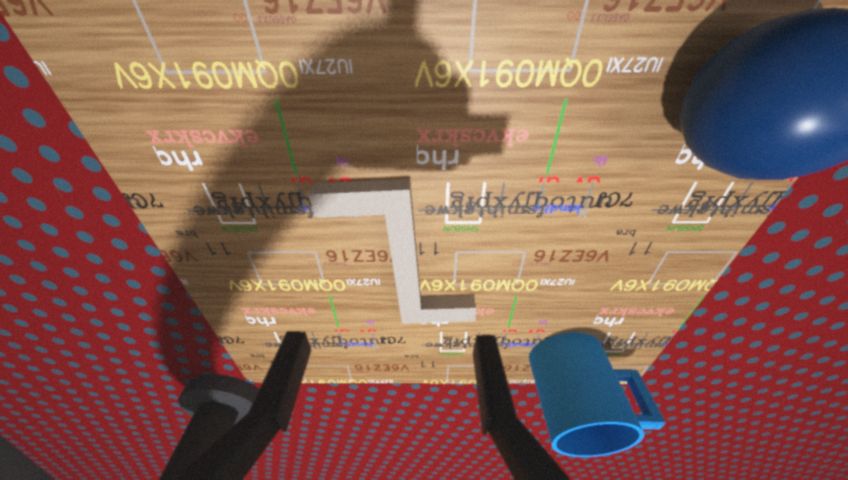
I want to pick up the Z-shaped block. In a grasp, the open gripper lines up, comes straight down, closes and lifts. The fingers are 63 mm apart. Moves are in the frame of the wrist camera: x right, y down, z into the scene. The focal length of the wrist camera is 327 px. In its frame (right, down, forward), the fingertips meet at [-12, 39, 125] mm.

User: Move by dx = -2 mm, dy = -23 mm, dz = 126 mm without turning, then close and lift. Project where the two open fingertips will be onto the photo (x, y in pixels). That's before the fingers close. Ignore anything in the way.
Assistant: [363, 259] and [445, 261]

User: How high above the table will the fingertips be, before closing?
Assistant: 8 mm

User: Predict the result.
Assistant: It's held firmly, and lifts cleanly.
